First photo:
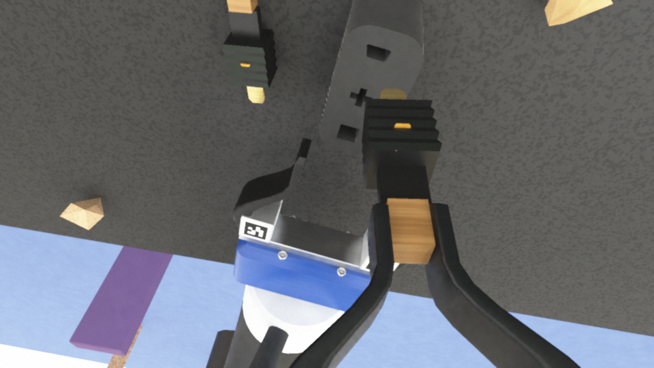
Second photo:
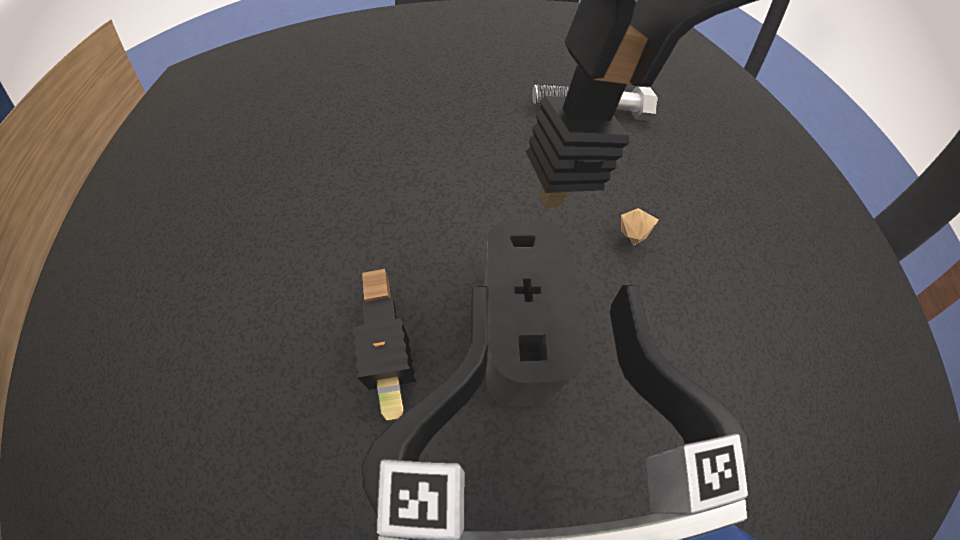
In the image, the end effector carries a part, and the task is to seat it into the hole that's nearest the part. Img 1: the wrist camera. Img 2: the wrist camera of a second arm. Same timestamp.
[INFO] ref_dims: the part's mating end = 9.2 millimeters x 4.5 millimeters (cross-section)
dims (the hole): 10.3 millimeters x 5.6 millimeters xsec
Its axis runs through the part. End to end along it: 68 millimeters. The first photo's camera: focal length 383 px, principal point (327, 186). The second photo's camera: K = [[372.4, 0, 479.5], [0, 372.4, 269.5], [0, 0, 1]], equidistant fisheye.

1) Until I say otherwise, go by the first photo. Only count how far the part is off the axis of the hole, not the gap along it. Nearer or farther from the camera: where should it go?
nearer
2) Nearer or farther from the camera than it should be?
farther
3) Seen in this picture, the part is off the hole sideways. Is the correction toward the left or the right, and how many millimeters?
Toward the left, 7.0 mm
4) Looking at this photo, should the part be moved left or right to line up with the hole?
It should be moved left.
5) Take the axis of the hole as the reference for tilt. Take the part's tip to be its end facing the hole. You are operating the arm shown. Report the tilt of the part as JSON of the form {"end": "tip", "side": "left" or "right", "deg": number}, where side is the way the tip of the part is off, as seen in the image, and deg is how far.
{"end": "tip", "side": "left", "deg": 6}
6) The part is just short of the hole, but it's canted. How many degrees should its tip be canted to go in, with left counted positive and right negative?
-6°
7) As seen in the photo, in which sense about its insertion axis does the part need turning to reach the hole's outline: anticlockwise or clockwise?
clockwise
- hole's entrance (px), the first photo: (376, 53)
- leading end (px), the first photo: (391, 92)
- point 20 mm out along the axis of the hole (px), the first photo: (373, 82)
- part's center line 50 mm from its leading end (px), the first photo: (403, 198)
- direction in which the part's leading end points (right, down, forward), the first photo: [0.04, -0.77, 0.63]
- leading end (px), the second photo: (550, 204)
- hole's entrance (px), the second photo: (523, 240)
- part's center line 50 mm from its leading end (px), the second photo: (599, 83)
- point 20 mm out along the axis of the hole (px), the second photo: (529, 207)
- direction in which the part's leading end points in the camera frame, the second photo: [-0.14, 0.54, 0.83]
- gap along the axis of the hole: 0.0222 m
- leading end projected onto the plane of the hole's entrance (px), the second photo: (541, 241)
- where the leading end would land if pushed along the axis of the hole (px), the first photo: (393, 59)
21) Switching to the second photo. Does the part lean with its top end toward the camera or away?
away
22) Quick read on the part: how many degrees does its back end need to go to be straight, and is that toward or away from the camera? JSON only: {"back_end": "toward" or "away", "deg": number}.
{"back_end": "toward", "deg": 2}
